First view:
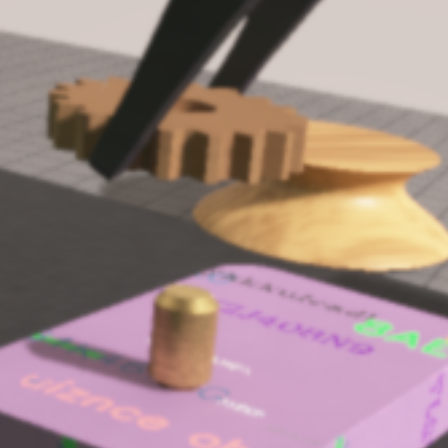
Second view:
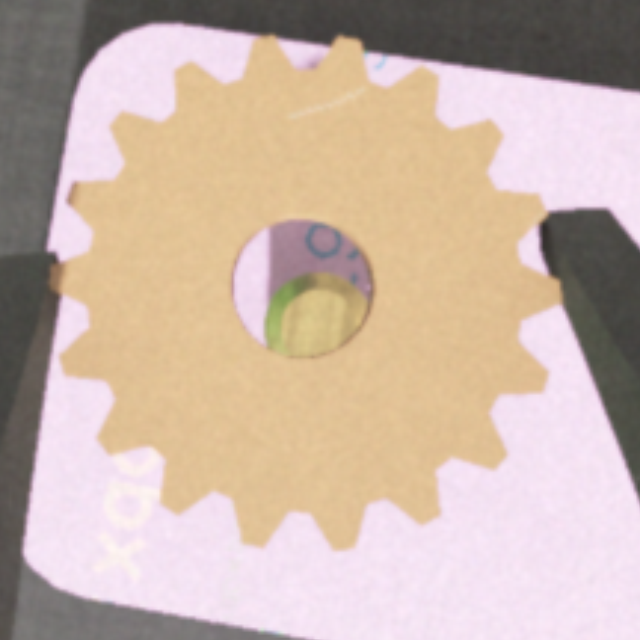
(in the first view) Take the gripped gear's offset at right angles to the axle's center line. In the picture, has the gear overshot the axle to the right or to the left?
It has overshot to the left.
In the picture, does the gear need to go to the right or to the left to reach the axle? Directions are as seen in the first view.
It needs to go to the right.
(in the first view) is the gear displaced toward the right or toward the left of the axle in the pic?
toward the left
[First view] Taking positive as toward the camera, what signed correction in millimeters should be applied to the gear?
-1 mm
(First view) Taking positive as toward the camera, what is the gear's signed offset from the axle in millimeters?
+1 mm
